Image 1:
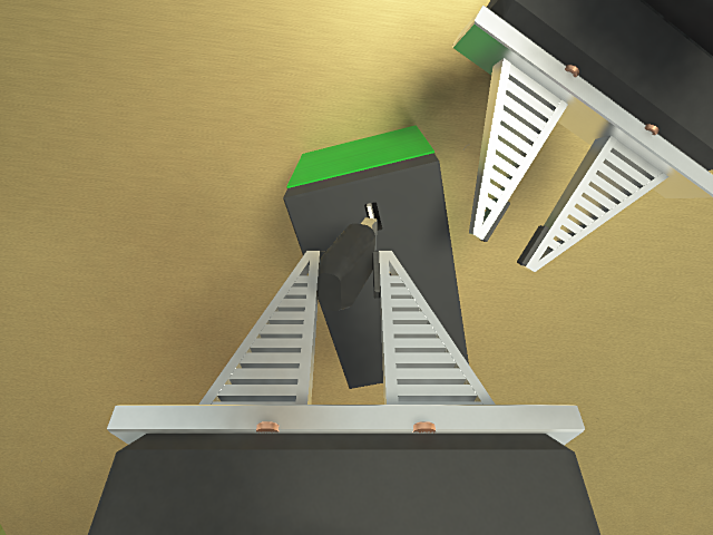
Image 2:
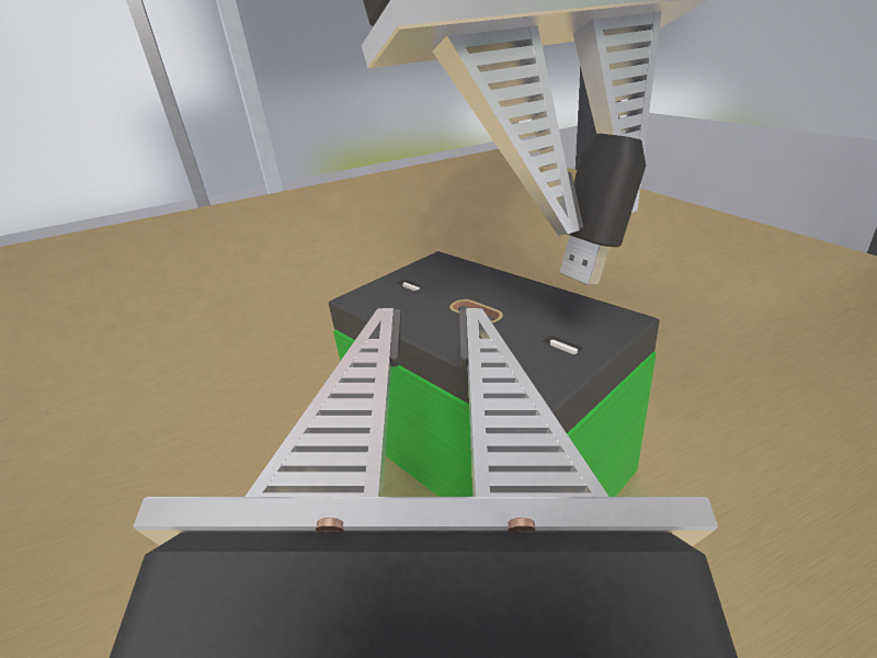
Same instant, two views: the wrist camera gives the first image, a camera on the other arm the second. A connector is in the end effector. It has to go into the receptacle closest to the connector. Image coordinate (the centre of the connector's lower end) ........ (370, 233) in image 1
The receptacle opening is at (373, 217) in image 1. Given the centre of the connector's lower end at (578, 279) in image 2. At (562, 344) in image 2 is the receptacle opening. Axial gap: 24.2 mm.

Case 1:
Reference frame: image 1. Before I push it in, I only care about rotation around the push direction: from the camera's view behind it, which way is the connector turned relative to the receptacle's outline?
Clockwise

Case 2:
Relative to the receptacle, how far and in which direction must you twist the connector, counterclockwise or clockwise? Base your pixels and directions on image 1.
Twist it 14° counterclockwise.

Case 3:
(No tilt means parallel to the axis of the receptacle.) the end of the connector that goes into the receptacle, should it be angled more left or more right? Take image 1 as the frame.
left

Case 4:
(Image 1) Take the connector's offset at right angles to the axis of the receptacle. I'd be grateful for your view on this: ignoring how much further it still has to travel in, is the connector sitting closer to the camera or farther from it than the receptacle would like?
closer

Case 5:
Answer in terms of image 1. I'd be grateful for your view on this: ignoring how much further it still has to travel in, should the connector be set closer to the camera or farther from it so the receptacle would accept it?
farther
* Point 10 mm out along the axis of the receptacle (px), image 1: (374, 226)
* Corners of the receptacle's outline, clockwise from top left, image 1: (364, 204), (376, 201), (382, 229), (370, 232)
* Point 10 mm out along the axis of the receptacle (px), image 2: (563, 317)
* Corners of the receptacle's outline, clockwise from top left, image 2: (541, 341), (550, 334), (583, 347), (574, 354)
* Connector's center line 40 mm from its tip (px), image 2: (619, 136)
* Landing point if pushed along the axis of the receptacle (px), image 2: (574, 347)
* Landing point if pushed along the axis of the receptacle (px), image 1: (369, 209)
